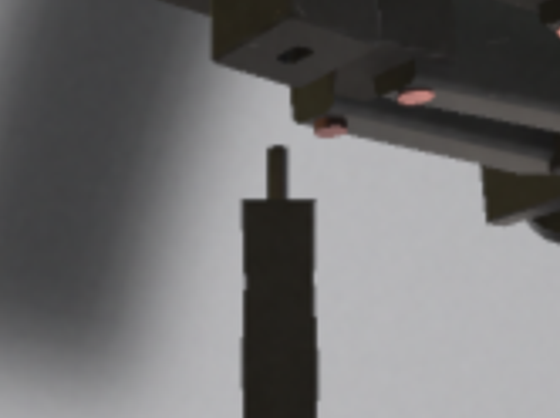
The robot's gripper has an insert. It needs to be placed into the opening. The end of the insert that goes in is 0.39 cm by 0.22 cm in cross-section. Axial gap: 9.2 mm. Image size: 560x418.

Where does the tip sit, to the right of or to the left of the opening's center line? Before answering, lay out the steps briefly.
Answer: Tip at (277, 152), opening at (294, 55)
Gap along the axis ≈ 9.2 mm
Pushed straight in, it lands at (276, 68)
Its miss has a component of 17.7 px to the left
Scale that way ≈ 9.74 px/mm
Offset = 17.7 / 9.74 = 1.8 mm
So: Left

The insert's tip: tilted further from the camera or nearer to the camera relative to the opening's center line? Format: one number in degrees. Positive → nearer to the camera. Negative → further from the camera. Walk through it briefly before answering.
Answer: If it were straight, the insert would be seen about 69° from end-on
It's seen about 69° from end-on
Its tail end leans 69 - 69 = 0°
So: 0

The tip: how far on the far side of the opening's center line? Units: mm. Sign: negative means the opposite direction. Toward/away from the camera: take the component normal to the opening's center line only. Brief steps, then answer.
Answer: Tip at (277, 152), opening at (294, 55)
Gap along the axis ≈ 9.2 mm
Pushed straight in, it lands at (276, 68)
Its miss has a component of 12.7 px further from the camera
Scale that way ≈ 4.11 px/mm
Offset = 12.7 / 4.11 = 3.1 mm
So: 3.1

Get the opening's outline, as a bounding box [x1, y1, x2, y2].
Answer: [276, 46, 312, 63]

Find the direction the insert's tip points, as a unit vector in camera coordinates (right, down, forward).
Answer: [0.00, -0.97, 0.23]

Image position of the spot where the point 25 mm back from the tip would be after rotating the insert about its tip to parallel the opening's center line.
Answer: (279, 392)
